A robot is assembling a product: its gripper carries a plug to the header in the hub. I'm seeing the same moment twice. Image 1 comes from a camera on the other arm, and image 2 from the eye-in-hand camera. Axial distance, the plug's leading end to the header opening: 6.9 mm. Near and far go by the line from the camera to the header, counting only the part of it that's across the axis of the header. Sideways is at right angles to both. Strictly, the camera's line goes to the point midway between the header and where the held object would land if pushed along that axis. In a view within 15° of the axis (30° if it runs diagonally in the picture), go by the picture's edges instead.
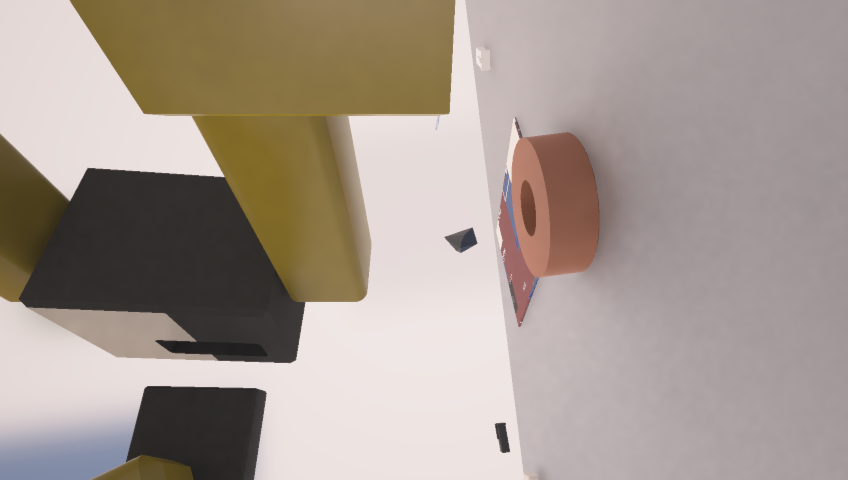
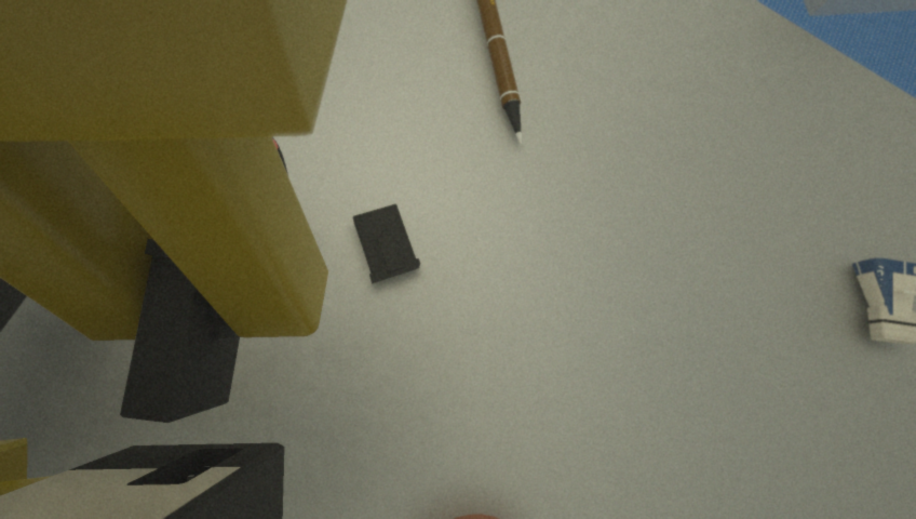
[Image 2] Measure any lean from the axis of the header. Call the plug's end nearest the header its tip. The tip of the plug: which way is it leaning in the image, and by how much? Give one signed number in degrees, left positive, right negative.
7°
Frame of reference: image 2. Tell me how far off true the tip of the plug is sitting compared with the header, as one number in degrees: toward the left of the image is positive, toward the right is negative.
7°
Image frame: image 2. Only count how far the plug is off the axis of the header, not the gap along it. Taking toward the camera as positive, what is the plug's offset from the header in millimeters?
-3.3 mm
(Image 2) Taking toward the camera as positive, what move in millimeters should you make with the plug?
3.3 mm
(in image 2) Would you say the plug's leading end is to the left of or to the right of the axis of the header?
Left
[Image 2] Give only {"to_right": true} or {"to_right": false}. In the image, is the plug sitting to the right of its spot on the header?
{"to_right": false}
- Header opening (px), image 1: [214, 348]
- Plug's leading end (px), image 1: [209, 388]
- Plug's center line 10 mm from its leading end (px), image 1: [194, 463]
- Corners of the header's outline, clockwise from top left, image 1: [153, 339], [259, 343], [269, 356], [171, 353]
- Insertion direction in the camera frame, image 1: [0.01, -0.86, 0.51]
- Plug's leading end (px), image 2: [179, 409]
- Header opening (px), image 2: [191, 464]
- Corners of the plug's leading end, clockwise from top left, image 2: [116, 417], [188, 398], [229, 403], [169, 423]
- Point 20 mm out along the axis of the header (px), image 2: [199, 316]
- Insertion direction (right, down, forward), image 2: [0.02, 0.99, -0.13]
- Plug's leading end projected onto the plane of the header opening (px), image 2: [177, 460]
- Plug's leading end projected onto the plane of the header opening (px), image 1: [220, 343]
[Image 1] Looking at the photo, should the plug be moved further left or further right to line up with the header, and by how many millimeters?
Further left, 0.8 mm
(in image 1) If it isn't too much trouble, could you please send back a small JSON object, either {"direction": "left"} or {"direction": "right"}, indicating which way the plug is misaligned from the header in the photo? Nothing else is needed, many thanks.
{"direction": "right"}
